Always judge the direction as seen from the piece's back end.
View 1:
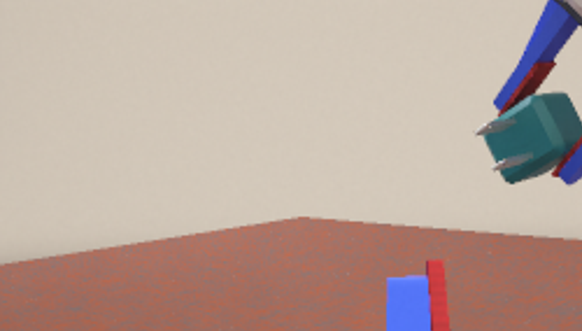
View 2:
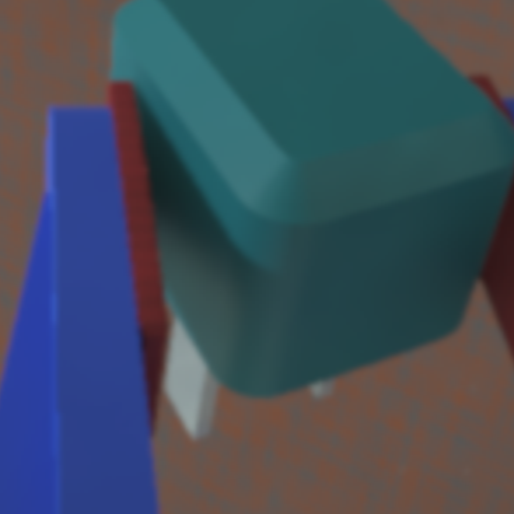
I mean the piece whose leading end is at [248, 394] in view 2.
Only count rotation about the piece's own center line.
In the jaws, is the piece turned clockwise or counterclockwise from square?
counterclockwise
